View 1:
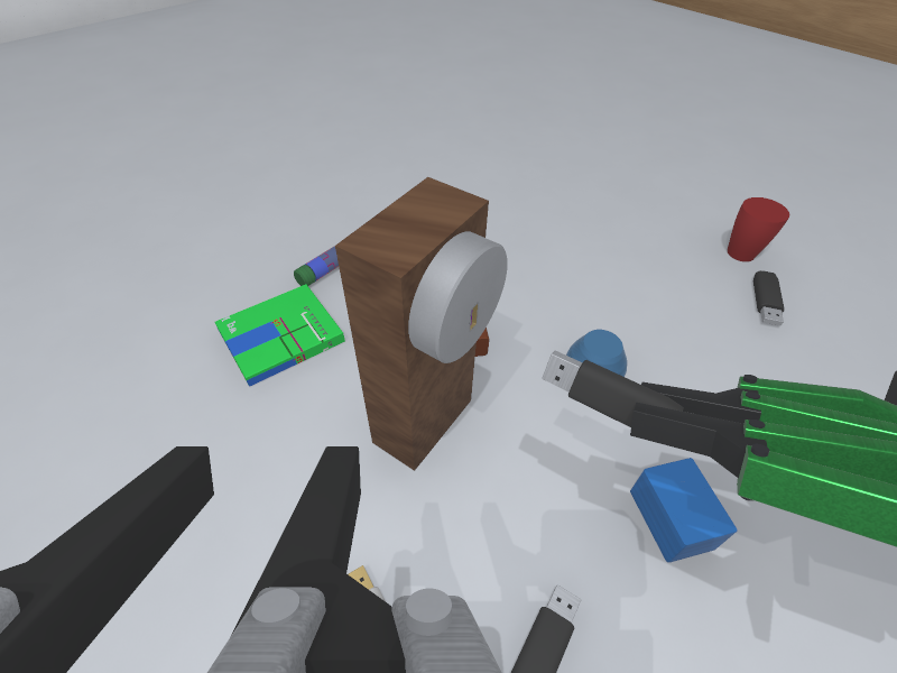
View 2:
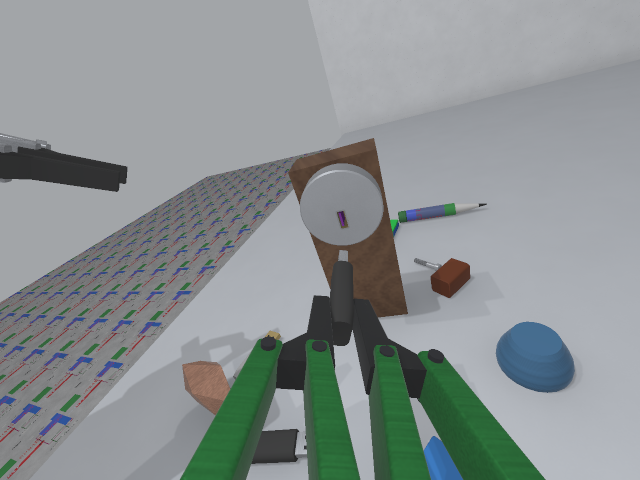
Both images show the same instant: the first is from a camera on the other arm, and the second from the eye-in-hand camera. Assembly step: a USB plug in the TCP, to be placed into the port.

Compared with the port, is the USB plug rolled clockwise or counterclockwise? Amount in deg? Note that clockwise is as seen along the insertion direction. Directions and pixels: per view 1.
22° clockwise
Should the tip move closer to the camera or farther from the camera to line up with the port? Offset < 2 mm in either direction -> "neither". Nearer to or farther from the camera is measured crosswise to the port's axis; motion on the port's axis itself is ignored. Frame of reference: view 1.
Closer
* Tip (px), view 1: [548, 364]
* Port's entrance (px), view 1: [473, 317]
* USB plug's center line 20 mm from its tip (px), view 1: [595, 387]
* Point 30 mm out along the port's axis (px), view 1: [538, 349]
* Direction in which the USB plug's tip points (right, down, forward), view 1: [-0.84, -0.42, 0.35]
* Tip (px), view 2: [342, 259]
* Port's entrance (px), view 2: [342, 219]
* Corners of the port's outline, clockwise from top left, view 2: [336, 212], [344, 210], [348, 227], [341, 228]
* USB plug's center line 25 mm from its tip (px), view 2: [341, 290]
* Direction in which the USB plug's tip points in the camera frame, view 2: [0.09, -0.52, 0.85]
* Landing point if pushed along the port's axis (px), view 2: [344, 227]
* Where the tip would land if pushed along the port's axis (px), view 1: [473, 326]
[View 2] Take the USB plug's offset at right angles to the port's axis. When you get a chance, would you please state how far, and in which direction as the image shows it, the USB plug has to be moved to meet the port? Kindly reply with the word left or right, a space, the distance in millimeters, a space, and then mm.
left 1.8 mm
